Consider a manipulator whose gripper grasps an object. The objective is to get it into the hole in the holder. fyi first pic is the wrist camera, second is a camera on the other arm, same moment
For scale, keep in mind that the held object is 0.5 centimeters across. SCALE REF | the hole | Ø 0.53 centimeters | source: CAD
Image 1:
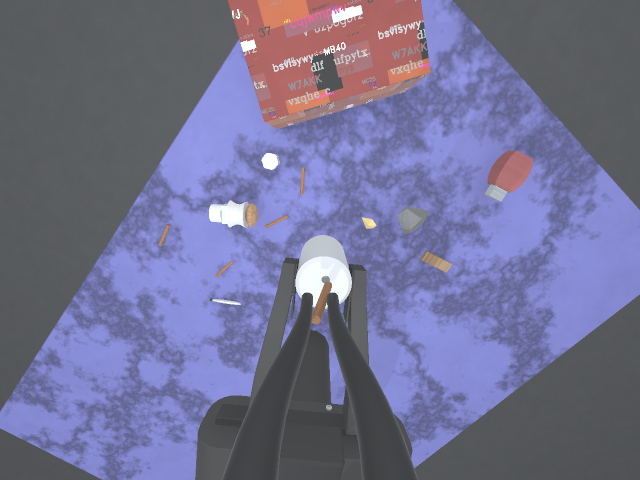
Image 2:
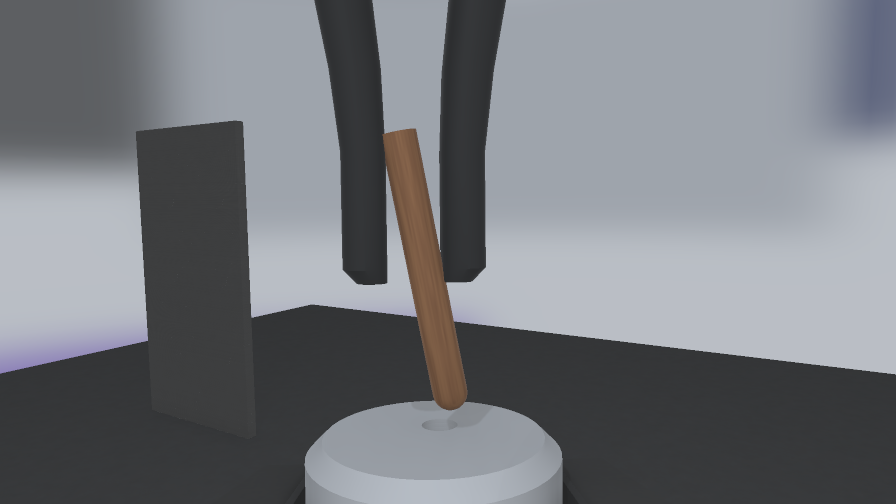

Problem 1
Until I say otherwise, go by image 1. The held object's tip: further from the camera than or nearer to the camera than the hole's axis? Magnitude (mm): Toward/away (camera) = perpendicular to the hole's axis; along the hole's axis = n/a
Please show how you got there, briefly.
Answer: Image 1: leading end at (328, 283), hole at (325, 279)
Image 2: leading end at (453, 408), hole at (439, 424)
Let g be the gap along the axis, d the offset away from image 1's camera, and s the offset to the right in image 1
s ≈ 1.8 mm
In image 1 it looks 2.5 mm out along the axis: 0.38 g + 0.92 d - 0.01 s = 2.5
In image 2 it looks 2.2 mm out along the axis: 0.95 g - 0.32 d + 0.06 s = 2.2
Solving: g = 2.7 mm, d = 1.6 mm
Answer: further, 1.6 mm
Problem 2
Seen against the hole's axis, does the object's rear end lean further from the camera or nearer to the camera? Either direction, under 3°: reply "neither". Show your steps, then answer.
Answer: Leading end at (328, 283)
30 mm back along its center line: (319, 308)
If it were straight, that would be at (330, 307)
The difference has a component of 1.5 px further from the camera
At about 1.77 px/mm, that's 1.5 / 1.77 = 0.8 mm
Its rear end leans asin(0.8 / 30) = 2° that way, so its leading end points nearer to the camera
Answer: neither
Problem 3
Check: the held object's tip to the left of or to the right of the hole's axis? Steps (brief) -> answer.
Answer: Leading end at (328, 283), hole at (325, 279)
Gap along the axis ≈ 2.8 mm
Pushed straight in, it lands at (328, 281)
Its miss has a component of 2.8 px to the right
Scale that way ≈ 1.61 px/mm
Offset = 2.8 / 1.61 = 1.7 mm
Answer: right
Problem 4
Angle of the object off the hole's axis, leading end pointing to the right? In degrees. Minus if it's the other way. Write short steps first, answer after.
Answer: Leading end at (328, 283)
30 mm back along its center line: (319, 308)
If it were straight, that would be at (330, 307)
The difference has a component of 11.0 px to the left
At about 1.95 px/mm, that's 11.0 / 1.95 = 5.6 mm
Its rear end leans asin(5.6 / 30) = 11° that way, so its leading end points to the right
Answer: 11
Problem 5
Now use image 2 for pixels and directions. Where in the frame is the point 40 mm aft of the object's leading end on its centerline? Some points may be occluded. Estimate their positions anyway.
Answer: (398, 133)
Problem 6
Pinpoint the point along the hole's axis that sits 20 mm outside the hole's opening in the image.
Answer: (438, 289)
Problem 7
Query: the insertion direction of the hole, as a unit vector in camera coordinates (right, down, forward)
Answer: [0.01, 1.00, 0.05]
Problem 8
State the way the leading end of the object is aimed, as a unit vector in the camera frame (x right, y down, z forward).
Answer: [0.19, 0.97, 0.12]
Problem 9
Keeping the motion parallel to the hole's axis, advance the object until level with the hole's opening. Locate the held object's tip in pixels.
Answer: (453, 427)
